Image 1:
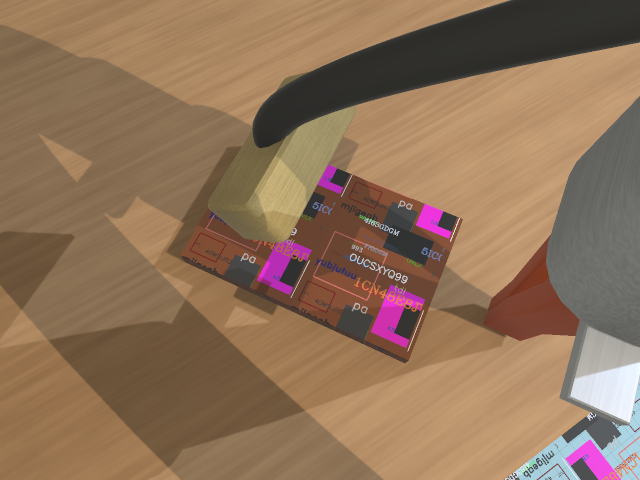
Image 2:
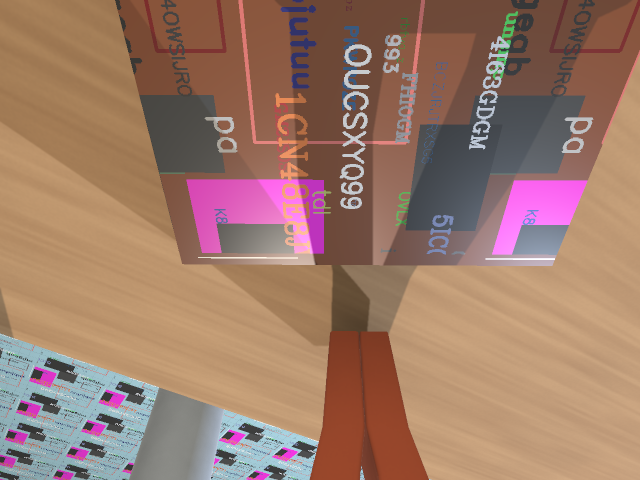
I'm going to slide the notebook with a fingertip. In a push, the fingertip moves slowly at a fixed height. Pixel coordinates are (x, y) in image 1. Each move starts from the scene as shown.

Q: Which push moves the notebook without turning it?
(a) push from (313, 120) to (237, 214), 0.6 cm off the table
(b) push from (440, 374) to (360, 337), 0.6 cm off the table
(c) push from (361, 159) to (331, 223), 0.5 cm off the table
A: (c)

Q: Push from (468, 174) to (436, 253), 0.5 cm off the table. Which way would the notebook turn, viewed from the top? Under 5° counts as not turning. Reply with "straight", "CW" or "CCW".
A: CW

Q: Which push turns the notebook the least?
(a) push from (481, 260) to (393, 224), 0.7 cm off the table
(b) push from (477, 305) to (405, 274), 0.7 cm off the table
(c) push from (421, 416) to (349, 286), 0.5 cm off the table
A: (b)
